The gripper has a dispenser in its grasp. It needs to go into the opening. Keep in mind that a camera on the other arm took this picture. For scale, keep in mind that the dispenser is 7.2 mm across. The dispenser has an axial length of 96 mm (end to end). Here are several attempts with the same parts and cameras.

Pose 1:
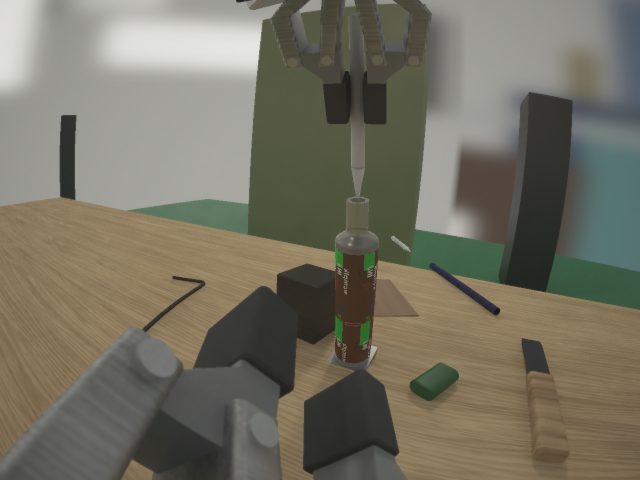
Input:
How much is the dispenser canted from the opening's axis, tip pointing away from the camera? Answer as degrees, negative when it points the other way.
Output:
0.0

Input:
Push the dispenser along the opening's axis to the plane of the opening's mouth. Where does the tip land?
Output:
(357, 200)

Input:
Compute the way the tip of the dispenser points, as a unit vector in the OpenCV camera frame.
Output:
[0.03, 0.90, 0.43]

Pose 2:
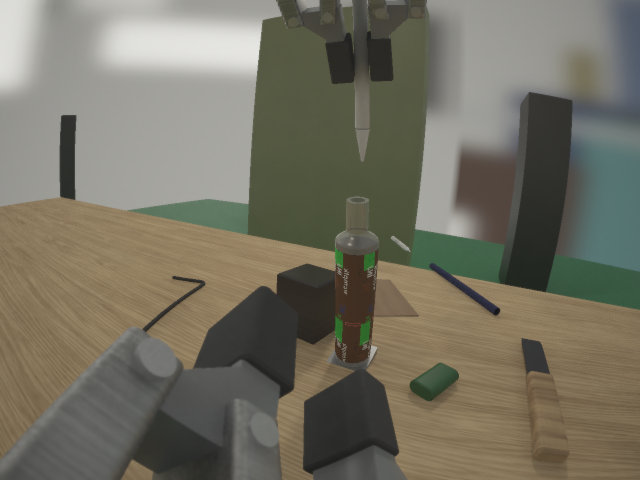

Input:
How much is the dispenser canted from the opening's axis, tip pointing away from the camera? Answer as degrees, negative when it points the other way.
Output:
0.0

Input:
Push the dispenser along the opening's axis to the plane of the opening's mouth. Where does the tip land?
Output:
(361, 200)

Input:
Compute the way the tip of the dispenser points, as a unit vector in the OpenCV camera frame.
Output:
[0.03, 0.90, 0.43]
